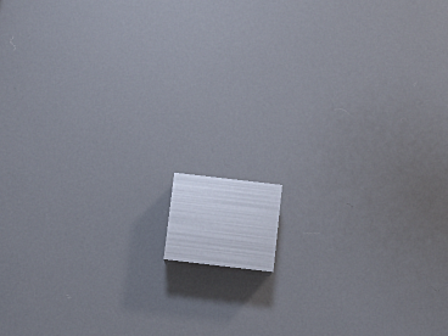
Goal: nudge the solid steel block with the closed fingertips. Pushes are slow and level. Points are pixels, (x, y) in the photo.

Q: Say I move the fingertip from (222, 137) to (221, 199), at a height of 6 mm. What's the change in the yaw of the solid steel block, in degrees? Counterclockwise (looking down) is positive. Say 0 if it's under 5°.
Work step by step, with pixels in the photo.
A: In the photo, it goes mostly down.
The center of mass is at (222, 225).
The push's line passes through the center of mass.
Pushing down, through the center of mass, slides it with almost no turn.
Answer: 0
